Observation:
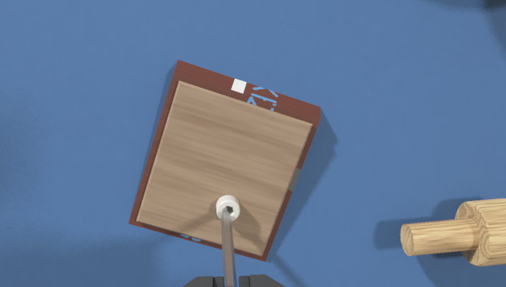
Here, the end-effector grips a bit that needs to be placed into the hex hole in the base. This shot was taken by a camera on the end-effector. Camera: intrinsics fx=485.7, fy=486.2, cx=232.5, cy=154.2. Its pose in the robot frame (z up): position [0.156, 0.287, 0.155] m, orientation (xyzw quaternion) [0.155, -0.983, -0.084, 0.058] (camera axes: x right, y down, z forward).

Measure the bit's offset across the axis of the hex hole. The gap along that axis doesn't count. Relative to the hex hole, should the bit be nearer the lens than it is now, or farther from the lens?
Nearer
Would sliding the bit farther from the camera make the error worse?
Yes
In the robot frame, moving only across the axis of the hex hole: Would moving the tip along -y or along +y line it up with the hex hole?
-y
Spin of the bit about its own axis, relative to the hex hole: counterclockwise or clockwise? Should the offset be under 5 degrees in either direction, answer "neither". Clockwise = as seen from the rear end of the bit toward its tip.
Counterclockwise
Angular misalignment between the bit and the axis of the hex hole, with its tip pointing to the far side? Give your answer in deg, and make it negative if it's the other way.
0
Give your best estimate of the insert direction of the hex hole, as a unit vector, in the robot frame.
[0.00, -0.10, -1.00]
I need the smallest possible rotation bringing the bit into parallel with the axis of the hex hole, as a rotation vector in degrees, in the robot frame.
[0, -1, 0]
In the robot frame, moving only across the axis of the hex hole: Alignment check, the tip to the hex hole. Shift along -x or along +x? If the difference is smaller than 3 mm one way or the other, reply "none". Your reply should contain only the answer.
none
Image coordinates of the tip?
x=225, y=215
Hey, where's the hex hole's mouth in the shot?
x=228, y=211
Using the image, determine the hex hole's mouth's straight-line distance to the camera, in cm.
15.4 cm
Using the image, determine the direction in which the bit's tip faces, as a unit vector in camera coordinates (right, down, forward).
[-0.04, -0.27, 0.96]
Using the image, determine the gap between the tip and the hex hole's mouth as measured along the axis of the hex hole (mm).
1
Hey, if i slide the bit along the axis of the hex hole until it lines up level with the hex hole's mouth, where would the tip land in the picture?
x=225, y=213
